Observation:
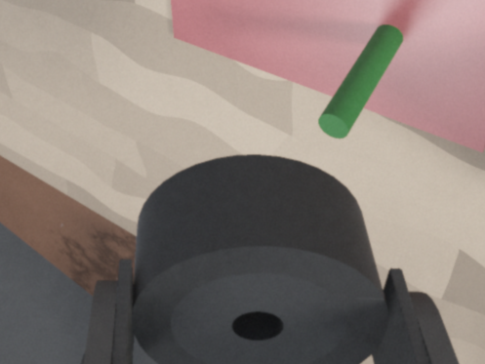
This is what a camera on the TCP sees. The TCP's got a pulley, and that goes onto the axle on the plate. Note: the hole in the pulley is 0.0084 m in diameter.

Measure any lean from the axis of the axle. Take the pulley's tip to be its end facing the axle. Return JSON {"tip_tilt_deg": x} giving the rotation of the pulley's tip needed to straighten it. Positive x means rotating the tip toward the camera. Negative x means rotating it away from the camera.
{"tip_tilt_deg": 15}
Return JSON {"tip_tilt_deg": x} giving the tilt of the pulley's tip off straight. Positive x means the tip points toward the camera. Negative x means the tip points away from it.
{"tip_tilt_deg": -15}
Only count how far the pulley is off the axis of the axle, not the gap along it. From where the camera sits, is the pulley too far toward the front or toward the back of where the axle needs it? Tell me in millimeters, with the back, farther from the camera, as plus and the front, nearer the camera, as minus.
-7.8 mm
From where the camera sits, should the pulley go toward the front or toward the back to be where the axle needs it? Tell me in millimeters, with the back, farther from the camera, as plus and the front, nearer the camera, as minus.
+7.8 mm
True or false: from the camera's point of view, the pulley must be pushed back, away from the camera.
True
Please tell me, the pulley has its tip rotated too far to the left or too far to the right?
Too far to the left.
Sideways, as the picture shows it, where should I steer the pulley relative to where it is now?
Further right
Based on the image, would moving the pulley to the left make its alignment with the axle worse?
Yes
